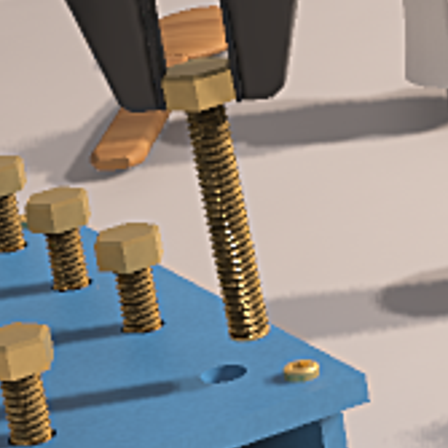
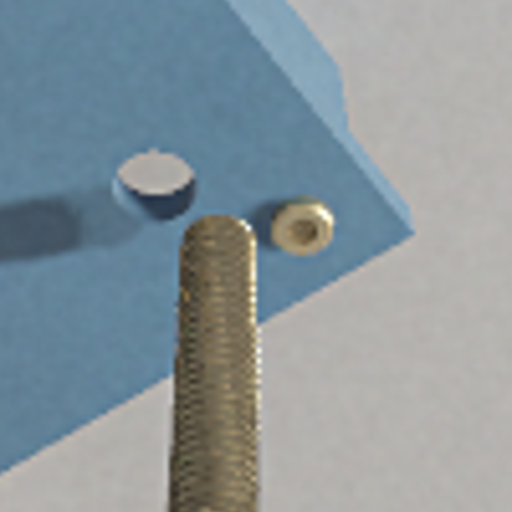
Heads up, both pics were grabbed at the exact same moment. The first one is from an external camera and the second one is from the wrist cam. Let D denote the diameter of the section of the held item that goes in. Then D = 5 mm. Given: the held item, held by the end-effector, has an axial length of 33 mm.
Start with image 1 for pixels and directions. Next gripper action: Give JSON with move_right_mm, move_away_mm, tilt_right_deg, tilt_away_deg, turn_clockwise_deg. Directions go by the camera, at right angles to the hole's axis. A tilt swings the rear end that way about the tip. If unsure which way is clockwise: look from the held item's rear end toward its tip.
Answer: {"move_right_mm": -3.8, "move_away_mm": 1.9, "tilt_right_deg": 2, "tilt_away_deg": 0, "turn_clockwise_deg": 0}

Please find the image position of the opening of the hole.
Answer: x=223, y=373

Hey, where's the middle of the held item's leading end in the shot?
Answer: x=249, y=334

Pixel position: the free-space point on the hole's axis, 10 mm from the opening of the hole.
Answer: x=210, y=294

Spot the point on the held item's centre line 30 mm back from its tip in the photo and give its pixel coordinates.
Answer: x=201, y=89

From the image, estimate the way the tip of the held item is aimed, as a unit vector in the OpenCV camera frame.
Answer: [0.17, 0.93, 0.33]

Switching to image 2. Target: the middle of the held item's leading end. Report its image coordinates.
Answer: x=218, y=243

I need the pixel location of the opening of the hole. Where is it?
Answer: x=155, y=188

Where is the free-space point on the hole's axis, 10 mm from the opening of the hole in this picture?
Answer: x=152, y=276

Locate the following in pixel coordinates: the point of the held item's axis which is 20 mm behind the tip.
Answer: x=214, y=454

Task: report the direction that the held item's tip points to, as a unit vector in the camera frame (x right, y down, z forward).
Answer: [0.02, -0.61, 0.80]

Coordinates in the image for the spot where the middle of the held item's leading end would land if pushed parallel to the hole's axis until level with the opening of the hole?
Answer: x=217, y=200

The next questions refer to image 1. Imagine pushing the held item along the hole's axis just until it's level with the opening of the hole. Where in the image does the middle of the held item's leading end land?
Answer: x=256, y=374
